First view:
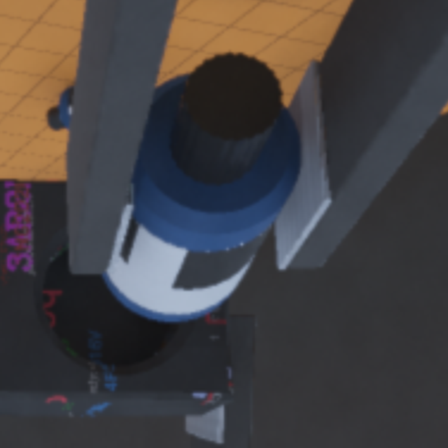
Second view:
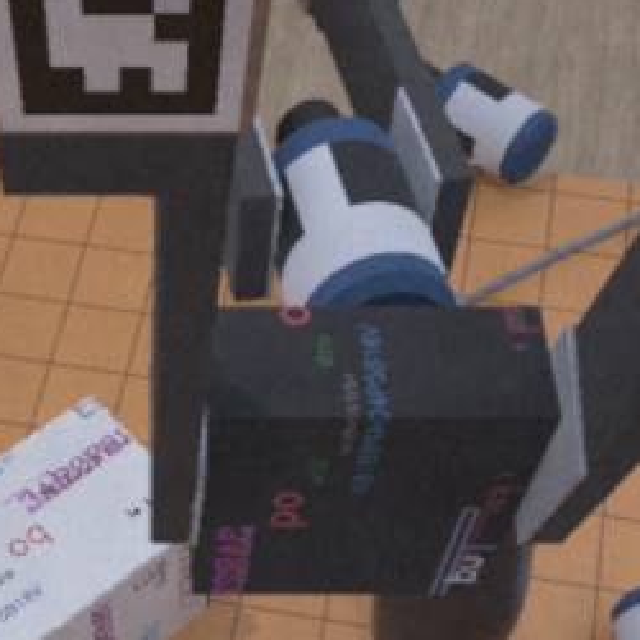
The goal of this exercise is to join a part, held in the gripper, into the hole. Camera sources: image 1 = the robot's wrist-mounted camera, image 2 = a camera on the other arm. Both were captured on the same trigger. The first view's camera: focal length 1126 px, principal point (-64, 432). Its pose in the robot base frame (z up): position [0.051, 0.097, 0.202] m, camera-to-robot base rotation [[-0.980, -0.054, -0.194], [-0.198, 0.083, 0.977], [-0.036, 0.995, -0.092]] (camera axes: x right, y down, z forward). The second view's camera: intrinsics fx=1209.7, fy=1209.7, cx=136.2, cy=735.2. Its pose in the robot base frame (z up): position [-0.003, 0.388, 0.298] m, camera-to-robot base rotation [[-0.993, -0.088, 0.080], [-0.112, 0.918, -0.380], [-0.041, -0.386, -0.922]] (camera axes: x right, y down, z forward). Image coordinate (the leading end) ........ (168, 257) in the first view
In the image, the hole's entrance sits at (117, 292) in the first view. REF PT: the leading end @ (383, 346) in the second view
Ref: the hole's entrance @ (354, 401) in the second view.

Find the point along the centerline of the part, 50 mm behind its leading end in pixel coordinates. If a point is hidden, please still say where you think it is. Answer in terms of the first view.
(231, 102)
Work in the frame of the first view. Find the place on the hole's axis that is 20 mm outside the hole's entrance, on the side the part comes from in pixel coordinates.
(148, 258)
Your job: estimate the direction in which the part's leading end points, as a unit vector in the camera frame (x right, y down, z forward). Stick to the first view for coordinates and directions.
[0.05, 0.22, 0.97]
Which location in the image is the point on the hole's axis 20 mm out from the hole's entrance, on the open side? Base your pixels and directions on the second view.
(343, 294)
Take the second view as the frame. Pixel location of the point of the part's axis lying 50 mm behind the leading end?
(310, 137)
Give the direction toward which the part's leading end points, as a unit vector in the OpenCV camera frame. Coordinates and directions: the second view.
[0.14, 0.86, -0.50]
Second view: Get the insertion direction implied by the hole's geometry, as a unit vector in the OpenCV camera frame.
[0.00, 0.90, -0.43]
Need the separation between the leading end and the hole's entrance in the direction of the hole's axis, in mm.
12.4 mm
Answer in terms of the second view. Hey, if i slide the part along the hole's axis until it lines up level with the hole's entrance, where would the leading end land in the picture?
(391, 413)
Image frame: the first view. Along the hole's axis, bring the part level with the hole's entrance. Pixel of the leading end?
(148, 278)
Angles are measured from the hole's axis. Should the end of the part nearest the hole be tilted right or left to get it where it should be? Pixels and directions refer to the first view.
left
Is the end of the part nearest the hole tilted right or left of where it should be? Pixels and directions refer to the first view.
right
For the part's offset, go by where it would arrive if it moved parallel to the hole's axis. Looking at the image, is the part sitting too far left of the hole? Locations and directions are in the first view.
No
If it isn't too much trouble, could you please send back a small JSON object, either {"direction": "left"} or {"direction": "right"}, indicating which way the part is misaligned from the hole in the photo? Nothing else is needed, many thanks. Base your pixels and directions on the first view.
{"direction": "right"}
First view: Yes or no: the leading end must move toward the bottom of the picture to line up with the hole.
yes
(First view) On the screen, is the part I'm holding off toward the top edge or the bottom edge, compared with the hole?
top
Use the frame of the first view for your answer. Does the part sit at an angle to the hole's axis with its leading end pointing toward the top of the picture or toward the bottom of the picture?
down
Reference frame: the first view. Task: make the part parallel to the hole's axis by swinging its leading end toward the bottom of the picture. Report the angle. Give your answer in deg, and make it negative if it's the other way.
-4.4
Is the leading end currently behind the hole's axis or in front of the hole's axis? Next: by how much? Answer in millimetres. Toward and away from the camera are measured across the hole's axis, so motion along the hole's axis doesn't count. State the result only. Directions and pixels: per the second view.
behind, 3.8 mm
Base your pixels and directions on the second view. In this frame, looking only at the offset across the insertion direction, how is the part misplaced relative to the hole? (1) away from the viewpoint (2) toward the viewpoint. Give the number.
1
